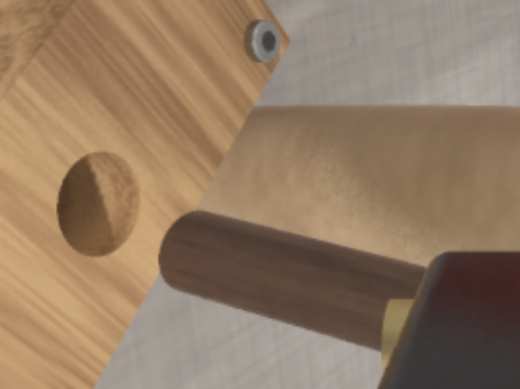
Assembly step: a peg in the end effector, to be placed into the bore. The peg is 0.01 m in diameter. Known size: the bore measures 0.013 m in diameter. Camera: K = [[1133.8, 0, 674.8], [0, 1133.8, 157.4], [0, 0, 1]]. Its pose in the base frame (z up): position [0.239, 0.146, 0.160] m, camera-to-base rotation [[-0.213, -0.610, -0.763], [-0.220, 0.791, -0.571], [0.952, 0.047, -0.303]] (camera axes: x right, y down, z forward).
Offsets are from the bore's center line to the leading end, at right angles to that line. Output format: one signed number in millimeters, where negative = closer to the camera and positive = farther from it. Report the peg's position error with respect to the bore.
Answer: 2
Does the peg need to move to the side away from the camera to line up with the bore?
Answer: No
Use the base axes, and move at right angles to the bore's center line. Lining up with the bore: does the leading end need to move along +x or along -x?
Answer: +x
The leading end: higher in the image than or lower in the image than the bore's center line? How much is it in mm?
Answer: lower, 5 mm
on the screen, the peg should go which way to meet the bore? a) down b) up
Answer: b
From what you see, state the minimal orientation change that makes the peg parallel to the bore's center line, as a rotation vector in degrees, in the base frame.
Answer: [10, -3, 0]
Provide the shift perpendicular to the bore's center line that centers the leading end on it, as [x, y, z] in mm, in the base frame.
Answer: [3.9, -3.2, 0.0]
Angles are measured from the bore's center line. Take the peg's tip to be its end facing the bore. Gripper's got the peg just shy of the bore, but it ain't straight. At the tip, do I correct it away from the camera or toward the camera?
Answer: Toward
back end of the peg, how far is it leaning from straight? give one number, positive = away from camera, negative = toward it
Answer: -8°
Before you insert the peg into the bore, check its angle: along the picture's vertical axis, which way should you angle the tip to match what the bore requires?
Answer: Down
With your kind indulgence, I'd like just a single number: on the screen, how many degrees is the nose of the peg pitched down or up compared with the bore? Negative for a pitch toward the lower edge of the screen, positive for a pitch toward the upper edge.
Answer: +7°
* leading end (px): [194, 251]
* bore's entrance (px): [100, 204]
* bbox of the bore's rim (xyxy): [56, 151, 140, 256]
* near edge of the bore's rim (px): [57, 199]
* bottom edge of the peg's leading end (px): [185, 291]
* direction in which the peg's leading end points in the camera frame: [-0.89, -0.16, 0.43]
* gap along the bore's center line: 13 mm
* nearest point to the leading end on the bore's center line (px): [189, 210]
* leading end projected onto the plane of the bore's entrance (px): [106, 243]
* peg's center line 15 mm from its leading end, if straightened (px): [300, 260]
